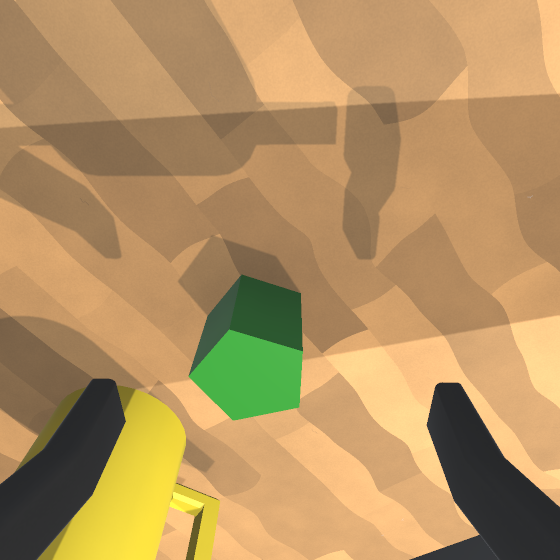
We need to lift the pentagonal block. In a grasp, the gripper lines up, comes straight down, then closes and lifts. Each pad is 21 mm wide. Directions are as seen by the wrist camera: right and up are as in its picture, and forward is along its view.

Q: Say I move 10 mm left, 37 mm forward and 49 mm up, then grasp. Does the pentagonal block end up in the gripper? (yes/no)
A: no

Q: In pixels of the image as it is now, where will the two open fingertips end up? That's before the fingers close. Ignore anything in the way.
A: [129, 258] and [373, 259]

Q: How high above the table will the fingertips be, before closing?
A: 12 mm

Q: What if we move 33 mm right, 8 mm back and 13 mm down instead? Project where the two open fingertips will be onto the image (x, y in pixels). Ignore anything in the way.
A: [217, 451] and [547, 456]

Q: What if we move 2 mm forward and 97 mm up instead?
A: [123, 110] and [428, 108]

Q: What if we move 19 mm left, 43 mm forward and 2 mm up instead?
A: [113, 368] and [348, 371]

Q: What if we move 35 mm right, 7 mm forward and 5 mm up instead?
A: [229, 381] and [525, 384]

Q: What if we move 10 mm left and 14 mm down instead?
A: [92, 444] and [401, 449]

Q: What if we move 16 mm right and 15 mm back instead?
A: [155, 417] and [505, 422]
